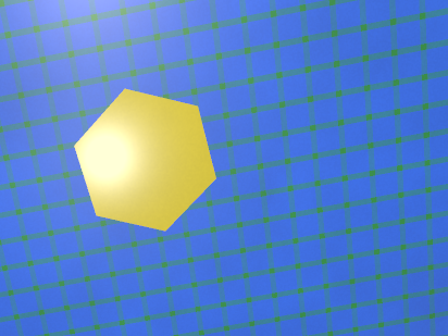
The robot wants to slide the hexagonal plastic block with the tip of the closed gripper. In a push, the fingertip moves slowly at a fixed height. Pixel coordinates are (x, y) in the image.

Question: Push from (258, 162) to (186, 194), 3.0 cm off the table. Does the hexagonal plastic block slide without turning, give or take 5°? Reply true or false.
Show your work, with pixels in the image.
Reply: In the image, it goes mostly left.
The center of mass is at (139, 161).
The push's line passes below the center of mass.
Pushing left, below the center of mass, turns it clockwise.
Answer: false
